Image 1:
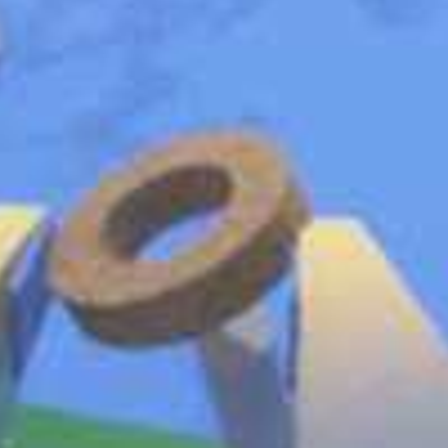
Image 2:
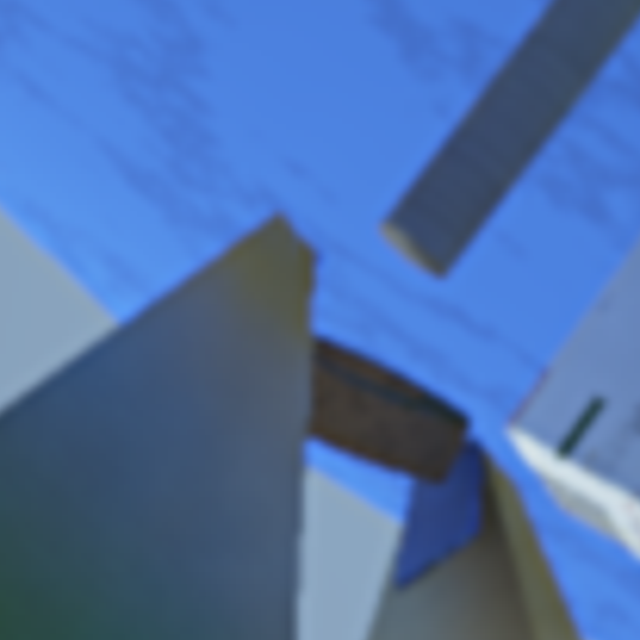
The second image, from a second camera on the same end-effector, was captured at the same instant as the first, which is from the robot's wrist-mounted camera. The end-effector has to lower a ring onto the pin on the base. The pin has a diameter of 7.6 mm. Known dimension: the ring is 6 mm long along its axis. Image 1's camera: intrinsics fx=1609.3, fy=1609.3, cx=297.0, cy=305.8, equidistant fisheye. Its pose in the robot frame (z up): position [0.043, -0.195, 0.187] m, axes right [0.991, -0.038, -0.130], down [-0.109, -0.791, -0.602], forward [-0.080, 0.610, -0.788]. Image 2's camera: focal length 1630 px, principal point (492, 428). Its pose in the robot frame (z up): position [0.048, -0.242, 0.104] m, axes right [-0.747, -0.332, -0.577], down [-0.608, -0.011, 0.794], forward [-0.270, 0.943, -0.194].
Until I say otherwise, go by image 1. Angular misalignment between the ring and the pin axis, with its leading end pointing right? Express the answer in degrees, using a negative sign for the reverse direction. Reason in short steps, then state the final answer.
Leading end at (191, 260)
10 mm back along its center line: (142, 172)
If it were straight, that would be at (169, 185)
The difference has a component of 23.2 px left
At about 11.94 px/mm, that's 23.2 / 11.94 = 1.9 mm
Its rear end leans asin(1.9 / 10) = 11° that way, so its leading end points right
Final answer: 11
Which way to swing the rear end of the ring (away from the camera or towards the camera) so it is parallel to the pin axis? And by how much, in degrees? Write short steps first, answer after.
If it were straight, the ring would be seen about 40° from end-on
It's seen about 58° from end-on
Its rear end leans 58 - 40 = 18° away from the camera, so its leading end points towards the camera
Final answer: Towards, 18 degrees
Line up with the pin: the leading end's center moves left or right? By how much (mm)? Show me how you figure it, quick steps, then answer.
Leading end at (191, 260), pin at (232, 333)
Gap along the axis ≈ 10.9 mm
Pushed straight on, it lands at (212, 333)
Its miss has a component of 19.1 px left
Scale that way ≈ 10.77 px/mm
Offset = 19.1 / 10.77 = 1.8 mm
Final answer: Right, 1.8 mm
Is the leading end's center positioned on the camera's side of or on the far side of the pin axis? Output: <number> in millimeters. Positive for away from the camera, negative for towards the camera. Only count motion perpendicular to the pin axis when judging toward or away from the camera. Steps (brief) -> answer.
Image 1: leading end at (191, 260), pin at (232, 333)
Image 2: leading end at (353, 363), pin at (412, 252)
Let g be the gap along the axis, d the offset away from image 1's camera, and s the offset to the right in image 1
s ≈ -1.8 mm
In image 1 it looks 7.1 mm out along the axis: 0.61 g + 0.79 d + 0.01 s = 7.1
In image 2 it looks 10.6 mm out along the axis: 0.97 g + 0.25 d + 0.01 s = 10.6
Solving: g = 10.8 mm, d = 0.7 mm
Final answer: 0.7
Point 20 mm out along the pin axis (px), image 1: (193, 191)
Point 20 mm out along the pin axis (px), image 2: (273, 435)
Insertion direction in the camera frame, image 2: [0.58, -0.79, 0.19]
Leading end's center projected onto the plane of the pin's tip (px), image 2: (427, 266)
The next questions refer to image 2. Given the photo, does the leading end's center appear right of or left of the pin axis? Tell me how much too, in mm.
Right, 1.8 mm
